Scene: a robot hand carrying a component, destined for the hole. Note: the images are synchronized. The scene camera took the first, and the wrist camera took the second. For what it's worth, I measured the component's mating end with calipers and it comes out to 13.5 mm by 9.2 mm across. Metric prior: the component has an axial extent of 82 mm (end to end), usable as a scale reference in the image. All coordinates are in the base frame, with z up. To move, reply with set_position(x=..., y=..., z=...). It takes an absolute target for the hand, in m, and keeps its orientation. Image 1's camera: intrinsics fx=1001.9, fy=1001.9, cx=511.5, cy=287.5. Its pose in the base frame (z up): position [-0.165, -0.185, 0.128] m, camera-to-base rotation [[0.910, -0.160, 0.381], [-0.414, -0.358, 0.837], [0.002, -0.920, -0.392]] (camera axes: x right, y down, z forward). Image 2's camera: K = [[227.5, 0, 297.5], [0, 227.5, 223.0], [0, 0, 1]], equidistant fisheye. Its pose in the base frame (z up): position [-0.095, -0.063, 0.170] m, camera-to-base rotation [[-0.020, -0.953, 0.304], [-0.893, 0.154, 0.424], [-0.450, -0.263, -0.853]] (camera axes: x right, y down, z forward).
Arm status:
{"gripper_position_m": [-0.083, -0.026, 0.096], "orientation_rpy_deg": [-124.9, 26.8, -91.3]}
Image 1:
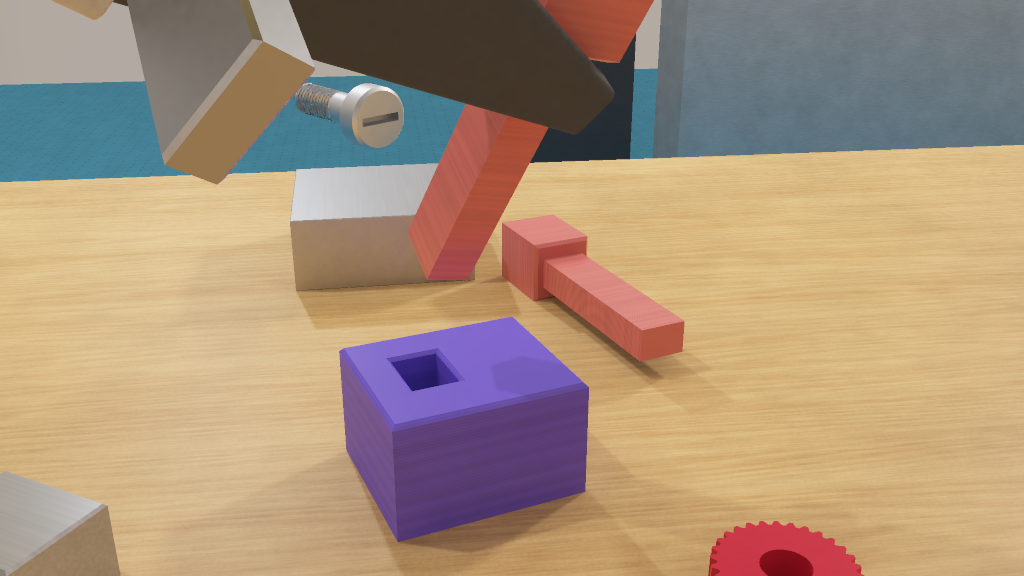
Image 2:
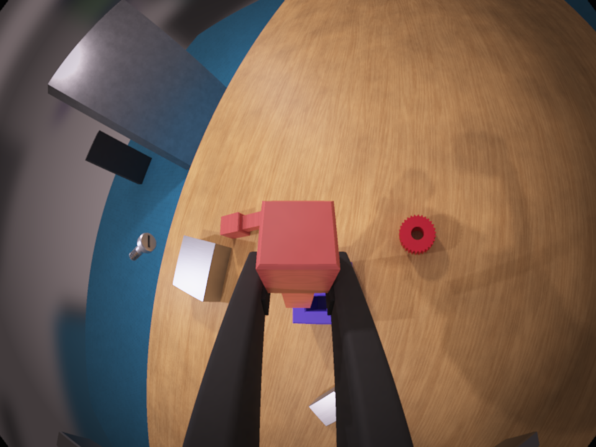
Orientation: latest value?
[-124.9, 26.8, -91.3]

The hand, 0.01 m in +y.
set_position(x=-0.083, y=-0.016, z=0.096)
